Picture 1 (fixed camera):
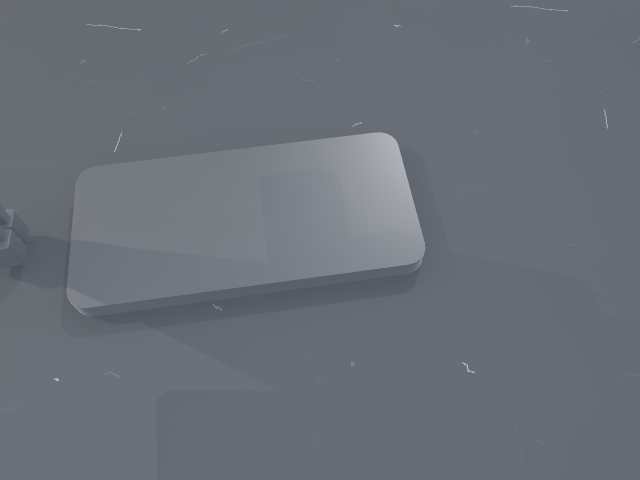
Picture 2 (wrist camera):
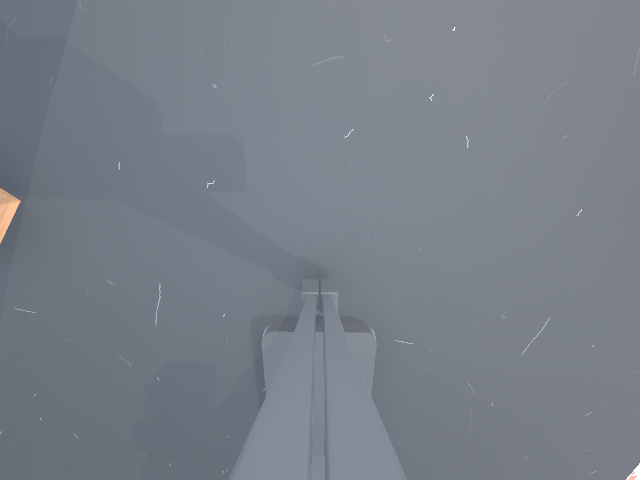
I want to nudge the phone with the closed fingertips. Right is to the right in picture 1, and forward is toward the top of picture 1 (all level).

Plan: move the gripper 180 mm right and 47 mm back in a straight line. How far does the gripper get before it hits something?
About 22 mm
